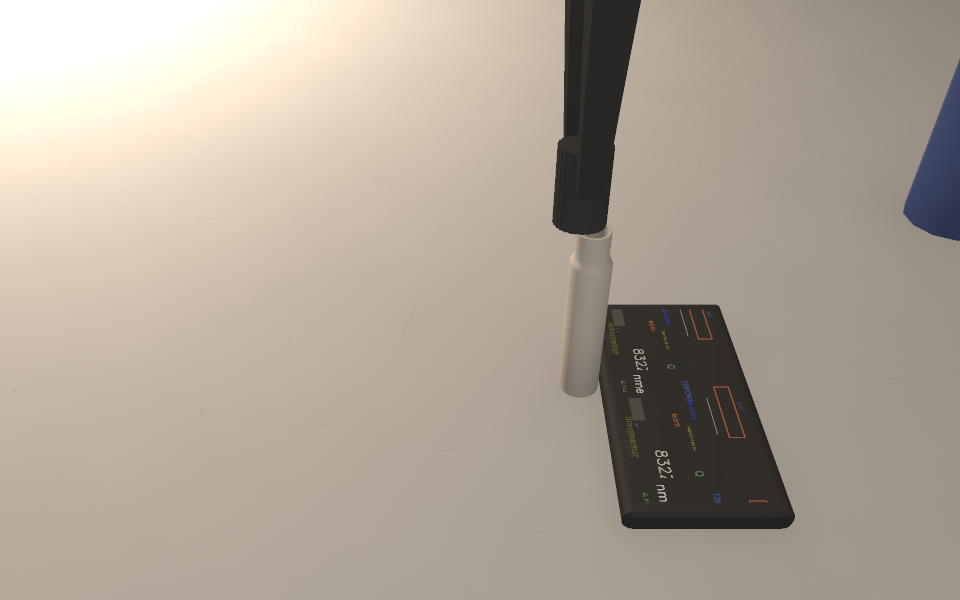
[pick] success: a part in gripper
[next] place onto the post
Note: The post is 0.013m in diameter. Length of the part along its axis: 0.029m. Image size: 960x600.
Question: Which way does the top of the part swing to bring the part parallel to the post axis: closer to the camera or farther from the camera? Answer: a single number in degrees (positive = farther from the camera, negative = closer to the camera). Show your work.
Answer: If it were straight, the part would be seen about 57° from end-on
It's seen about 63° from end-on
Its top leans 63 - 57 = 6° farther from the camera, so its bottom points closer to the camera
=> -6

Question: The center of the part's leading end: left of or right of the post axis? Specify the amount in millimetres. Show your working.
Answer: Bottom at [579, 222], post at [594, 230]
Gap along the axis ≈ 3.6 mm
Pushed straight on, it lands at [578, 230]
Its miss has a component of 16.0 px left
Scale that way ≈ 2.78 px/mm
Offset = 16.0 / 2.78 = 5.8 mm
=> Left, 5.8 mm

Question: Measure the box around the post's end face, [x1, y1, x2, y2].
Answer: [576, 220, 612, 240]

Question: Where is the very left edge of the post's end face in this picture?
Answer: [576, 228]

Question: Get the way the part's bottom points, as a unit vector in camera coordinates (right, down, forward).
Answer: [-0.01, 0.84, 0.54]

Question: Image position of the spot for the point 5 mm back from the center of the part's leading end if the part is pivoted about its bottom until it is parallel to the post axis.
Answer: [580, 210]
